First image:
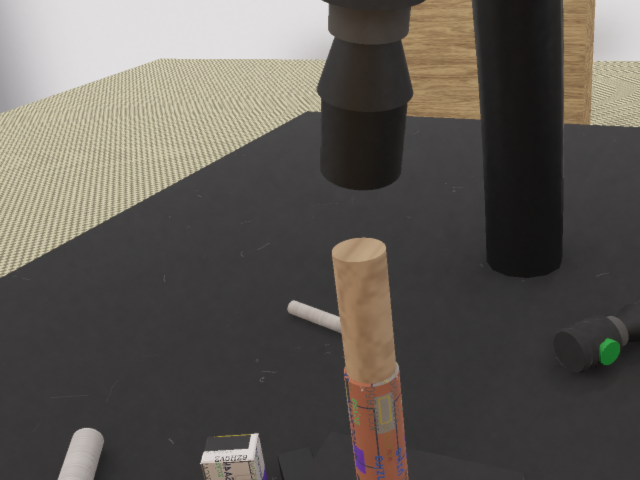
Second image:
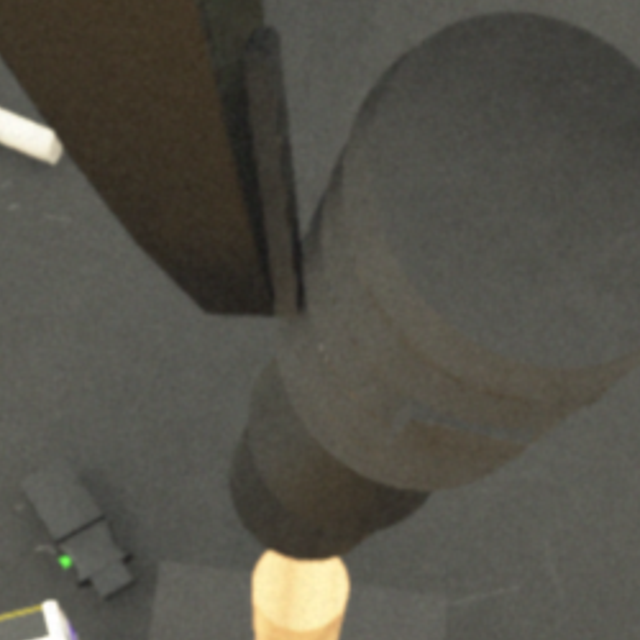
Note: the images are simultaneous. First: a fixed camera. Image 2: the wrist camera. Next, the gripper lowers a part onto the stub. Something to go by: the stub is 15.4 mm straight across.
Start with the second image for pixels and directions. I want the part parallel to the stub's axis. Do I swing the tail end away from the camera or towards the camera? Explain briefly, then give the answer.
Leading end at (307, 484)
50 mm back along its center line: (417, 348)
If it were straight, that would be at (323, 270)
The difference has a component of 59.2 px towards the camera
At about 9.09 px/mm, that's 59.2 / 9.09 = 6.5 mm
Its tail end leans asin(6.5 / 50) = 7° that way, so its leading end points away from the camera
Answer: Away
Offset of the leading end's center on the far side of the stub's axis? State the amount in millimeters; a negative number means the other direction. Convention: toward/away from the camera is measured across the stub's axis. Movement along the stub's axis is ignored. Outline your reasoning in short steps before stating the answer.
The second image: leading end at (307, 484), stub at (300, 585)
The first image: leading end at (360, 169), stub at (358, 249)
Let g be the gap along the axis, d the offset away from the second image's camera, and s the offset to the right in the second image
s ≈ -0.3 mm
In the second image it looks 14.4 mm out along the axis: 0.33 g + 0.95 d = 14.4
In the first image it looks 22.4 mm out along the axis: 0.9 g + 0.41 d - 0.17 s = 22.4
Solving: g = 21.3 mm, d = 7.8 mm
Answer: 7.8
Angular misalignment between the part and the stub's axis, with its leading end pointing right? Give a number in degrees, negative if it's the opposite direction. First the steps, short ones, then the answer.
Leading end at (307, 484)
50 mm back along its center line: (417, 348)
If it were straight, that would be at (323, 270)
The difference has a component of 99.3 px right
At about 10.14 px/mm, that's 99.3 / 10.14 = 9.8 mm
Its tail end leans asin(9.8 / 50) = 11° that way, so its leading end points left
Answer: -11
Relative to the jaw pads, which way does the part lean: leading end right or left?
Left
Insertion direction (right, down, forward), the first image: [0.12, 0.90, 0.42]
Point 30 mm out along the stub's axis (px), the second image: (306, 512)
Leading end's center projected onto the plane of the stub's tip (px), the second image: (302, 539)
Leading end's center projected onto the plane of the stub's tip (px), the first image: (367, 237)
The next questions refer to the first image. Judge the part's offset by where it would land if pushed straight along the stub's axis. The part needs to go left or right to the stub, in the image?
Left
